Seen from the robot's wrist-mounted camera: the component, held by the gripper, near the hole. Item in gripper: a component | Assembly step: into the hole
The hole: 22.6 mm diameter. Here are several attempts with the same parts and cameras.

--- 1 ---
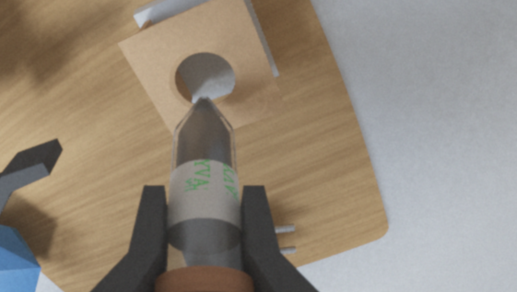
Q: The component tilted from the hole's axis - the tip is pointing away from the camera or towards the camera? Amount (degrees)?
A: 10° towards
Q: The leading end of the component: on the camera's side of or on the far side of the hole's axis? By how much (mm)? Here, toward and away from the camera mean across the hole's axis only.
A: 7 mm to the far side
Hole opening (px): (204, 81)
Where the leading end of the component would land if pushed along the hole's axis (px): (204, 96)
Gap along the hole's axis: 4 mm

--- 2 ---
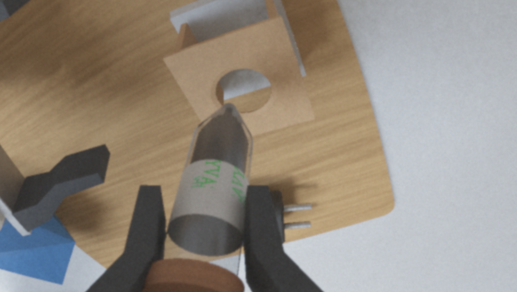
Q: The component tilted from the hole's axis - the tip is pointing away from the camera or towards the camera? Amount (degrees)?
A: 3° away
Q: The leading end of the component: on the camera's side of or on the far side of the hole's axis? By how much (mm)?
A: 2 mm to the camera's side
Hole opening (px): (243, 93)
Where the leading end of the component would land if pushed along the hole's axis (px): (229, 89)
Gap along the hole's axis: 12 mm

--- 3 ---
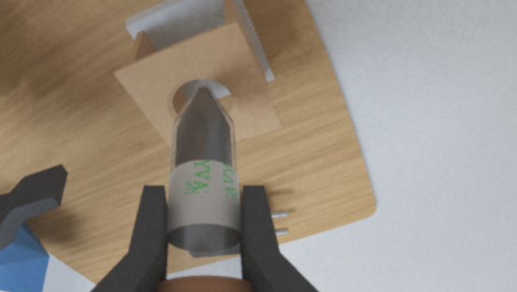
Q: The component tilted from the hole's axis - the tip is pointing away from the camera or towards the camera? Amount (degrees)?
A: 7° towards
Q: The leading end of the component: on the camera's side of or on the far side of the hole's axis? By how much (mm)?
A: 8 mm to the camera's side
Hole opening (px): (202, 104)
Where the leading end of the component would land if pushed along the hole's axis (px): (203, 88)
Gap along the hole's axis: 0 mm

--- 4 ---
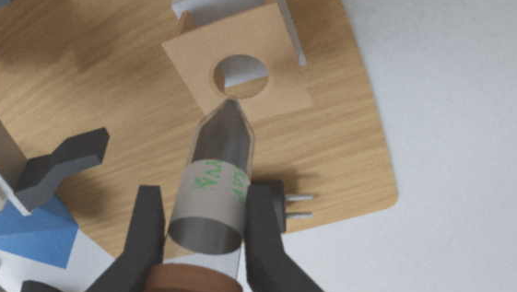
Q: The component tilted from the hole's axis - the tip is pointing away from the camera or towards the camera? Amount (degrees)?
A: 0°
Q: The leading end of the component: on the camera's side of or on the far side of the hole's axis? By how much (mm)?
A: 1 mm to the camera's side
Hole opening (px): (240, 78)
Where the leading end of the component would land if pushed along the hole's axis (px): (233, 76)
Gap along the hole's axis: 17 mm

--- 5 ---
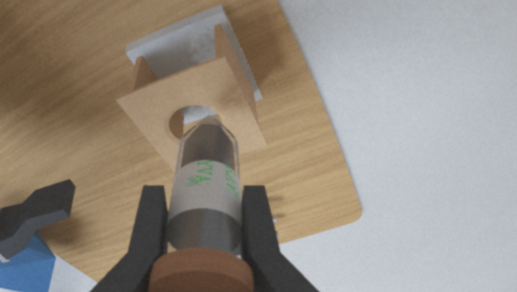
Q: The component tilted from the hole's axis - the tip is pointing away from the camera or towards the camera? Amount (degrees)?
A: 11° away
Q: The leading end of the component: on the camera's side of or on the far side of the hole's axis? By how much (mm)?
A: 10 mm to the camera's side
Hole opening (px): (195, 126)
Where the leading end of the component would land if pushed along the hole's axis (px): (210, 108)
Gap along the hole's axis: 7 mm

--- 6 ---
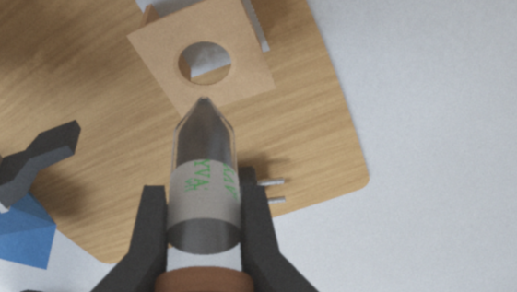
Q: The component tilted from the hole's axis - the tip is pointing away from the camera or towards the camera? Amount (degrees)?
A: 0°
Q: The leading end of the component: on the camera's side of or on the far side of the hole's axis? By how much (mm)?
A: 0 mm
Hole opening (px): (204, 65)
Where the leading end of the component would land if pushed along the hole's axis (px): (204, 65)
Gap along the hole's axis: 24 mm

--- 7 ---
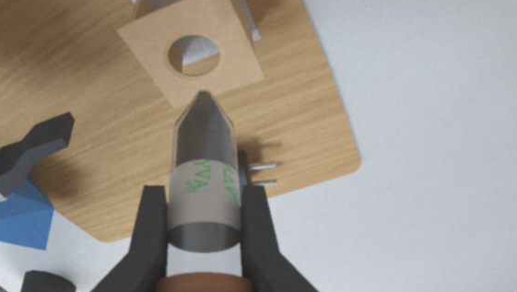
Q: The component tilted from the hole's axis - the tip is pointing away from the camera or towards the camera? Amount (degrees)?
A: 0°
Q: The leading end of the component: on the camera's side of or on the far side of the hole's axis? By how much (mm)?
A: 5 mm to the camera's side
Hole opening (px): (193, 57)
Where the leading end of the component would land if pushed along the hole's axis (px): (204, 48)
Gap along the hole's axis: 28 mm

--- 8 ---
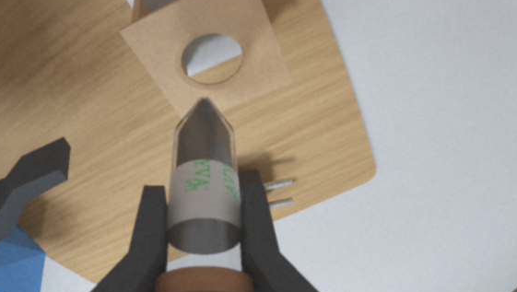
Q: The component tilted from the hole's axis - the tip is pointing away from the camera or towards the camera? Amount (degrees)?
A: 1° away
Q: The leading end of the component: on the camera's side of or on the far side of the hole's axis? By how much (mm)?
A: 13 mm to the far side
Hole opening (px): (212, 61)
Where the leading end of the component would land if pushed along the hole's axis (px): (202, 91)
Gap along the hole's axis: 6 mm
